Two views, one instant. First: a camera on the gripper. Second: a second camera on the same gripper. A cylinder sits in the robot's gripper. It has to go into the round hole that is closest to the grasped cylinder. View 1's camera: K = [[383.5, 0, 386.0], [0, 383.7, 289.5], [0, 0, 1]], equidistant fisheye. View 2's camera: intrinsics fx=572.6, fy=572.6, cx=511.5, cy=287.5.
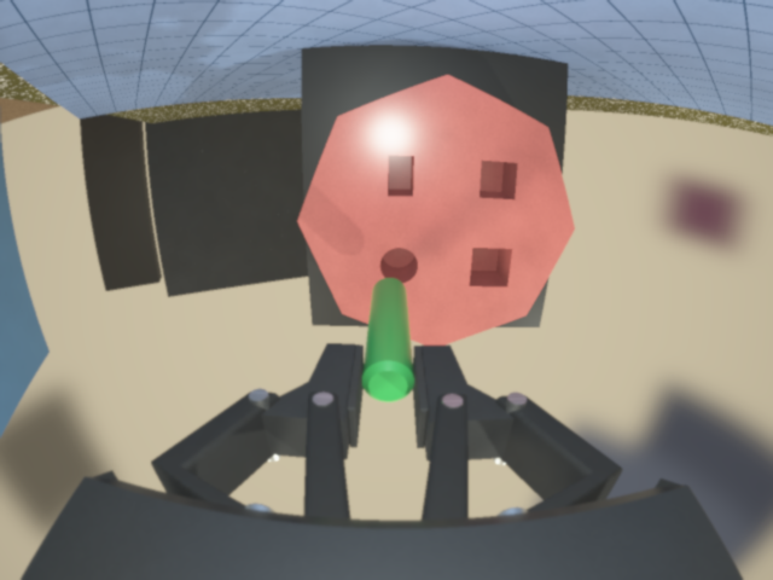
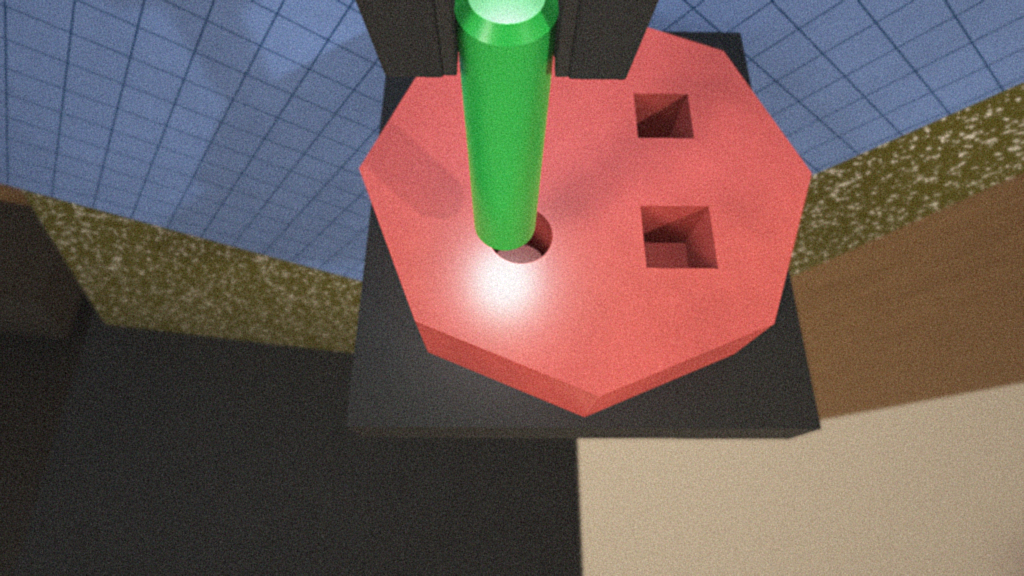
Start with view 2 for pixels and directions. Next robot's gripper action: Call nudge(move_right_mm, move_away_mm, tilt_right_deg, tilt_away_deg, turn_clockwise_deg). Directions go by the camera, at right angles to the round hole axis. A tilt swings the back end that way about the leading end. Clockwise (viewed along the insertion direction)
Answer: nudge(4.1, 6.4, 0, 0, 0)
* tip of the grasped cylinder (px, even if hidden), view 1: (389, 291)
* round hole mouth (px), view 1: (399, 266)
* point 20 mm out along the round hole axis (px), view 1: (399, 282)
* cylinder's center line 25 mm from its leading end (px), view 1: (388, 318)
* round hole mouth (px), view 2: (520, 234)
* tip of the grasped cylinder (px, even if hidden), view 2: (504, 227)
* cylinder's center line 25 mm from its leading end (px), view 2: (505, 167)
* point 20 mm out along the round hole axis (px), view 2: (523, 195)
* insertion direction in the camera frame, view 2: [-0.02, 0.39, 0.92]
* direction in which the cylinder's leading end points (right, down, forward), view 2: [-0.02, 0.39, 0.92]
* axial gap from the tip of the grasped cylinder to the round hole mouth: 15.7 mm
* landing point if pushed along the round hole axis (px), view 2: (504, 255)
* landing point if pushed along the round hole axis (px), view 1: (389, 278)
